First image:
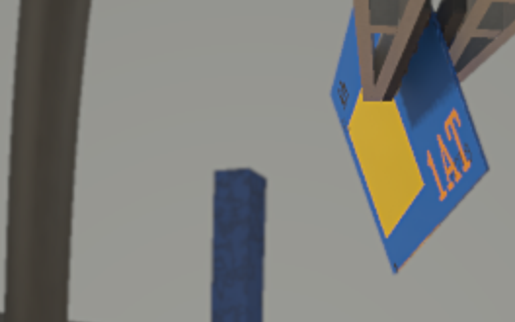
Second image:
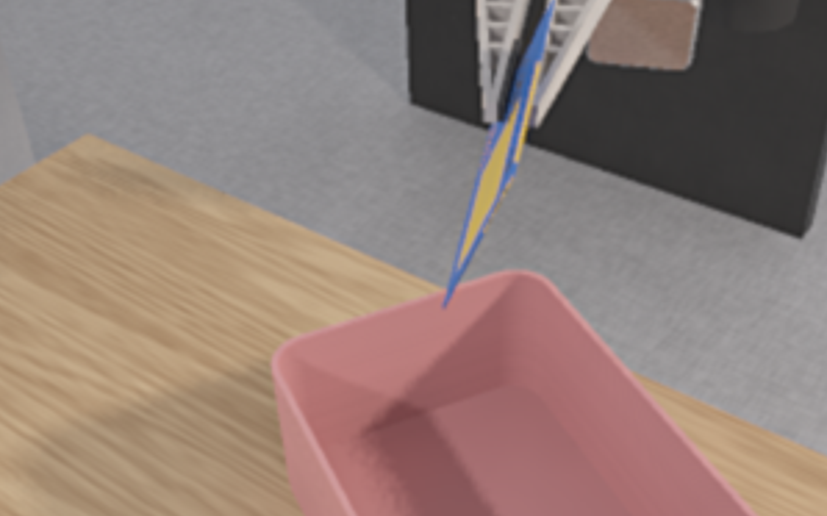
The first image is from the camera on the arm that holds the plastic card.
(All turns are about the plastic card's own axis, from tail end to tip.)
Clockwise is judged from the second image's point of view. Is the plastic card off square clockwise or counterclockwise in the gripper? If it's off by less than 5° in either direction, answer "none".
Clockwise
